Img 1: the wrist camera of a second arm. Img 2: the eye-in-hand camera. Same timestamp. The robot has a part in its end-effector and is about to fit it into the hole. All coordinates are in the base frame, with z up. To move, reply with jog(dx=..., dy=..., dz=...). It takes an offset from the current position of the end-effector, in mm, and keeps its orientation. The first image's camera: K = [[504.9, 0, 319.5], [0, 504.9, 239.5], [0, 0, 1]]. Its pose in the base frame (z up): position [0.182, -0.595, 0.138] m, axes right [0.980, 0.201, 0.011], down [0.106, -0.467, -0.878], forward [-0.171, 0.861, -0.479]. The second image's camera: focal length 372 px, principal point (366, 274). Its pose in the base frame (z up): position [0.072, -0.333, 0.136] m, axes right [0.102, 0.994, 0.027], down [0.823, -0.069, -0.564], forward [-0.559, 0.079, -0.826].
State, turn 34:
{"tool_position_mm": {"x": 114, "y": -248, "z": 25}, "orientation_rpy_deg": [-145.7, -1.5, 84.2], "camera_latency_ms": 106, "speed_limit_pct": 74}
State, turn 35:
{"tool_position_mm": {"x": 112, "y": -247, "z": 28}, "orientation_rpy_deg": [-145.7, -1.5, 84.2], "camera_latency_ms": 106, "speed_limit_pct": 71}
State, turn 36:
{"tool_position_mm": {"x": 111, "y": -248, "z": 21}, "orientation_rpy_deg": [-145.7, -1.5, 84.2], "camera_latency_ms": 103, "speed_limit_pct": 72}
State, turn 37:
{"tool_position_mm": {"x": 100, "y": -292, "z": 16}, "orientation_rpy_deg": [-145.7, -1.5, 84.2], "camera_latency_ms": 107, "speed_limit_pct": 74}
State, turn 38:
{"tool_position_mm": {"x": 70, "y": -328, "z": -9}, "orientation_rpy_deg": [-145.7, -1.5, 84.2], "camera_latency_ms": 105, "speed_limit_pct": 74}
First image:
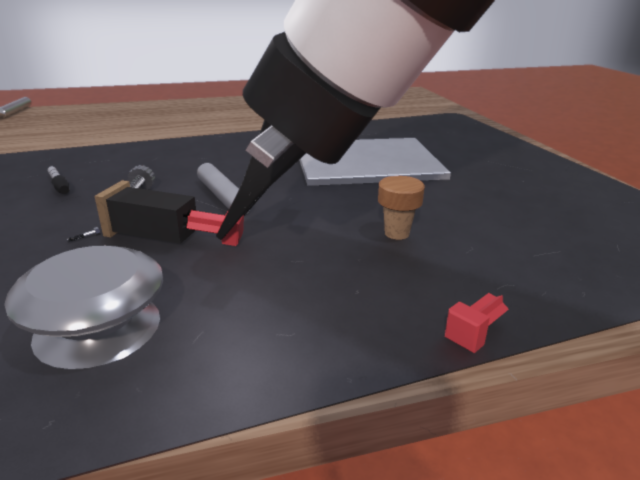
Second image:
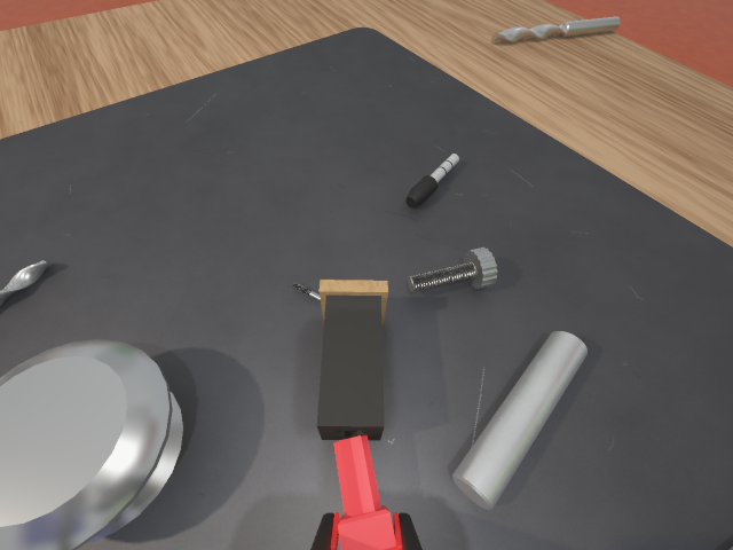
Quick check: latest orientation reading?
[-145.7, -1.5, 84.2]
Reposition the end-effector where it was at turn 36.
jog(dx=41, dy=80, dz=30)
